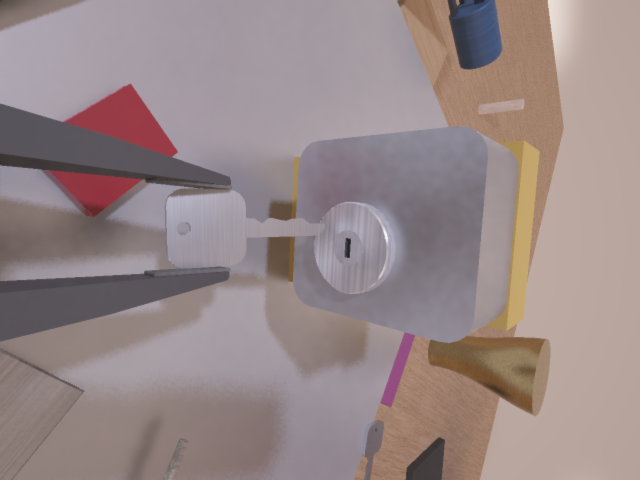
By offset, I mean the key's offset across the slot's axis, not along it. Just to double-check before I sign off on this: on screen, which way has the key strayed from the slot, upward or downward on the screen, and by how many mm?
Upward, 7.7 mm

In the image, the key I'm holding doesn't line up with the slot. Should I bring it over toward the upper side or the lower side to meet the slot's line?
lower

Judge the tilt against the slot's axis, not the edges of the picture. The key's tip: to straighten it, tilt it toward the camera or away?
Away, by 20°.

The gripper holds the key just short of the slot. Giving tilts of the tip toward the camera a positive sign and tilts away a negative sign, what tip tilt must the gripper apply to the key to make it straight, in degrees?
-20°

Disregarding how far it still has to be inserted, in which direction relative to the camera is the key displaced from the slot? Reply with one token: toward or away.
away
